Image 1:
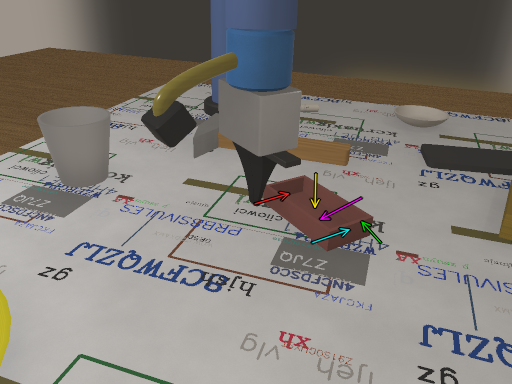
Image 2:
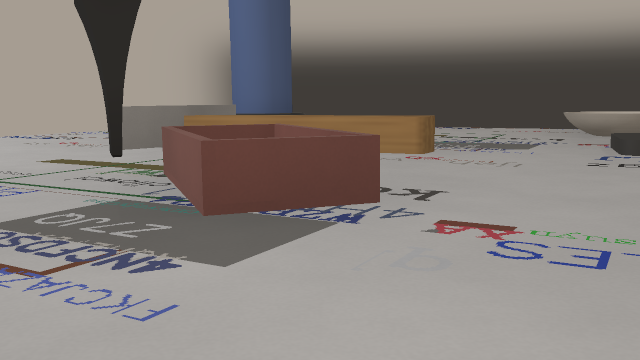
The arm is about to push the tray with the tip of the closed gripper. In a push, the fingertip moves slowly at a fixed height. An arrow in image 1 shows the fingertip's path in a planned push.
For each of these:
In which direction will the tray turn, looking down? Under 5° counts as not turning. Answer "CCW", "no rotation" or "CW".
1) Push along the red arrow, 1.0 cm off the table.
CW
